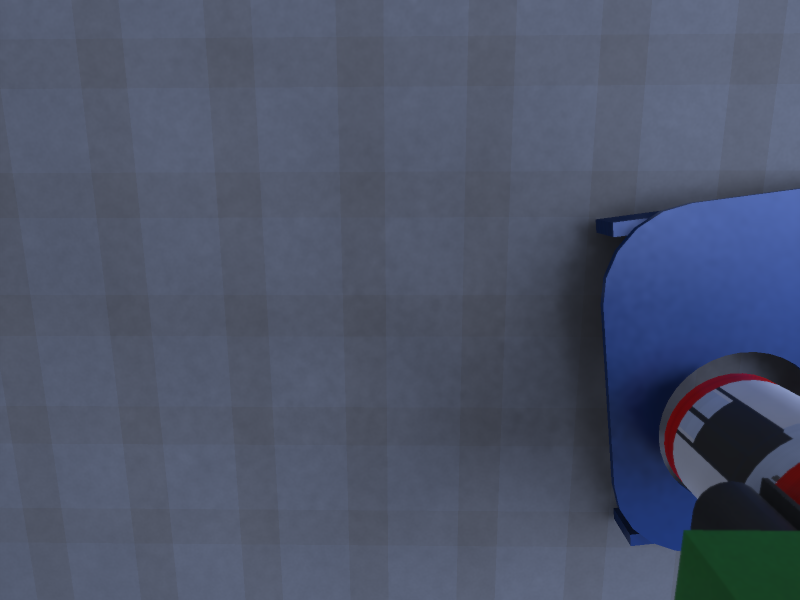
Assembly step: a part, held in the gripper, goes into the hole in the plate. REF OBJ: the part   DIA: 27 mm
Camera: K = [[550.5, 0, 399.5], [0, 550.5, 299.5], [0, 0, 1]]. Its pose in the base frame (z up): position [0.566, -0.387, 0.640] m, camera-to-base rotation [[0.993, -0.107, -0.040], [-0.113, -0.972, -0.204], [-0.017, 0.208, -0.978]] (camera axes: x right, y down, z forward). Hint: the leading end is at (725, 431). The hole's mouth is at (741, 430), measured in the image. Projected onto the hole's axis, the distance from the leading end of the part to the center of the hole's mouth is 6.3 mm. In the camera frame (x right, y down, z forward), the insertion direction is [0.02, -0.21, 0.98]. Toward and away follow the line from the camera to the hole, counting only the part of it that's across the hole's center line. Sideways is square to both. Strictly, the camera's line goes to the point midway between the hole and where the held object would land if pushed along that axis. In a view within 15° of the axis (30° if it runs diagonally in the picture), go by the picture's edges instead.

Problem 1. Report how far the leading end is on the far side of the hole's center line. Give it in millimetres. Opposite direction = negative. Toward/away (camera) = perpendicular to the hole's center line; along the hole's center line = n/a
-7.2

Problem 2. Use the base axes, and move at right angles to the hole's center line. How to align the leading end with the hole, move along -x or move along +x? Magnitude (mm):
6.8 mm +x

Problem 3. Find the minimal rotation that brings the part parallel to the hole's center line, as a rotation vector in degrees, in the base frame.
[0, 0, 0]

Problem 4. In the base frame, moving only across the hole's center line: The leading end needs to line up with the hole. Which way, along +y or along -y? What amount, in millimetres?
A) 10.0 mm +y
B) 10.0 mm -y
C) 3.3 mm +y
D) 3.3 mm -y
D

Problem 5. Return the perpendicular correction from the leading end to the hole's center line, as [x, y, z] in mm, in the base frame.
[6.8, -3.3, 0.0]

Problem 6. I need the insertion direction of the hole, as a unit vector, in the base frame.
[0.00, 0.00, -1.00]

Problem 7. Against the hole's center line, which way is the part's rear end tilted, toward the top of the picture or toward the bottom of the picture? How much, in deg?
0°
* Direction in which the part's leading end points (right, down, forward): [0.02, -0.21, 0.98]
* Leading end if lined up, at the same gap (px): (759, 443)
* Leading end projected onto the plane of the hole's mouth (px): (709, 419)
